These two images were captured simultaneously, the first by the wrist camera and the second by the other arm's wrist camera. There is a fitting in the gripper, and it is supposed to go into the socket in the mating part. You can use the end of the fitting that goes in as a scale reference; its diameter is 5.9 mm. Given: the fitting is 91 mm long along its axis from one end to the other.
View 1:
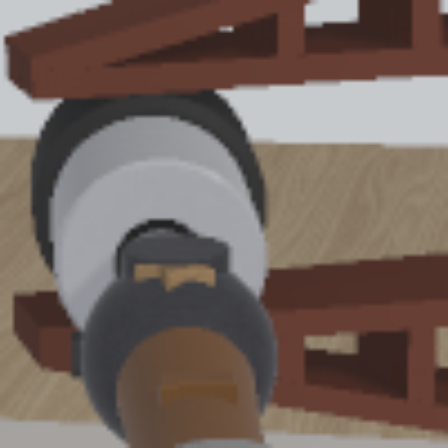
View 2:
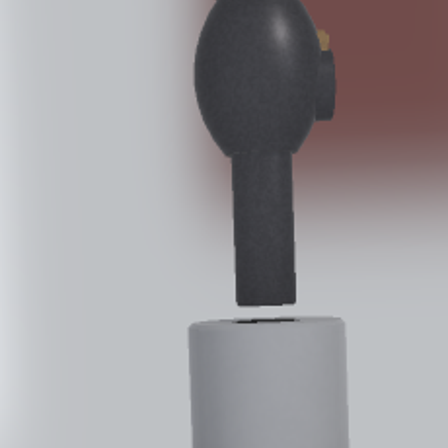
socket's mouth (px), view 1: (160, 264)
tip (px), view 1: (160, 268)
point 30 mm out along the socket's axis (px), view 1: (185, 385)
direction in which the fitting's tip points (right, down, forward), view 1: [0.05, -0.29, 0.96]
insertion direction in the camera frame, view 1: [0.05, -0.29, 0.96]
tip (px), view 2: (266, 305)
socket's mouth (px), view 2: (265, 320)
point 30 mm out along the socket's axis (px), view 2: (255, 13)
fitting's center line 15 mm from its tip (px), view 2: (261, 152)
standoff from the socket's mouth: 1.6 mm
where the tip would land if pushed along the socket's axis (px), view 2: (266, 320)
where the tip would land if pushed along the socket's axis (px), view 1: (159, 262)
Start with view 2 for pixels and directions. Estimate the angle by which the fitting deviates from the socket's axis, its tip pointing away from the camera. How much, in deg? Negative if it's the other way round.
0
